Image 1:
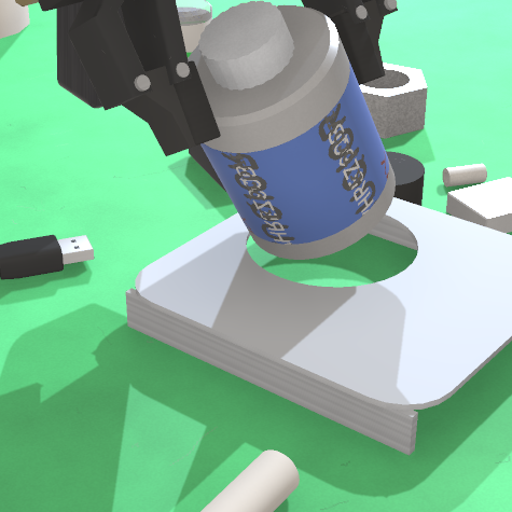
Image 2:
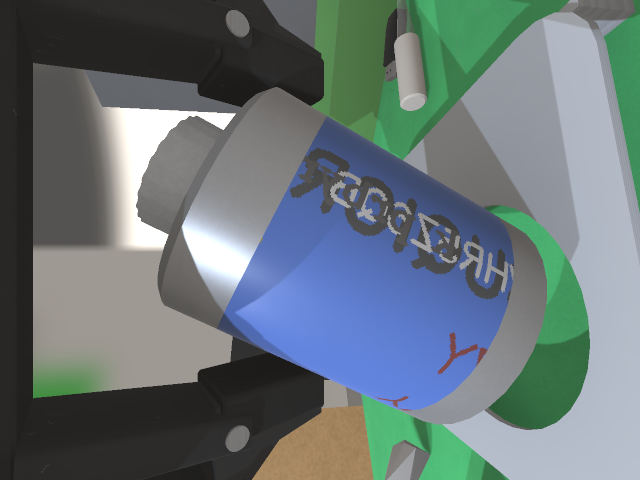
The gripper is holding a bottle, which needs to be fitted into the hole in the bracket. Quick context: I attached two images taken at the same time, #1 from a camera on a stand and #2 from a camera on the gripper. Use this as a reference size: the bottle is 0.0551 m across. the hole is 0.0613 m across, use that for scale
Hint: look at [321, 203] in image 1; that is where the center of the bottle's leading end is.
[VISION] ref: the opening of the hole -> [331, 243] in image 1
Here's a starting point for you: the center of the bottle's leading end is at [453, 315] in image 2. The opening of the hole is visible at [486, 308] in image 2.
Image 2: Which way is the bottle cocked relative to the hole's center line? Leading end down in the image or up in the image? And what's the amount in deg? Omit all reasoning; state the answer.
26° down
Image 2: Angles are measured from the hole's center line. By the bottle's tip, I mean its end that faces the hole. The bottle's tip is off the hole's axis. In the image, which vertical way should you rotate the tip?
Up
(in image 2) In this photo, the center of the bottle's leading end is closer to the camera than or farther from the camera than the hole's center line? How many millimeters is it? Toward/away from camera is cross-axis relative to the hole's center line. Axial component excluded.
5.6 mm closer
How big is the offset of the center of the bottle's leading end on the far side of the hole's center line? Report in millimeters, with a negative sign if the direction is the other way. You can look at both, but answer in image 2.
-5.6
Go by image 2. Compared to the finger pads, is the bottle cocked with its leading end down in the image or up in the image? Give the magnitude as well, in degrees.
27° down
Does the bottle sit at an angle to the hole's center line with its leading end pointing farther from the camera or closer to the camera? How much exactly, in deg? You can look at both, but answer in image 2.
9° farther
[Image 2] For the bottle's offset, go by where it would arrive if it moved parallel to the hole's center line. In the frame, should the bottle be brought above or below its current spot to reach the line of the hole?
Above
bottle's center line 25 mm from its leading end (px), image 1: [298, 154]
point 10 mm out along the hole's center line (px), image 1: [332, 218]
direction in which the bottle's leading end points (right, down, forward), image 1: [0.38, 0.61, 0.69]
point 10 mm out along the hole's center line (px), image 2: [454, 309]
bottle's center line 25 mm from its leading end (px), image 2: [375, 274]
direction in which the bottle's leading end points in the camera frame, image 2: [0.88, 0.46, 0.15]
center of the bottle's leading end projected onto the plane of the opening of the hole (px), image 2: [500, 313]
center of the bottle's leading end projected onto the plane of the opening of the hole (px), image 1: [320, 237]
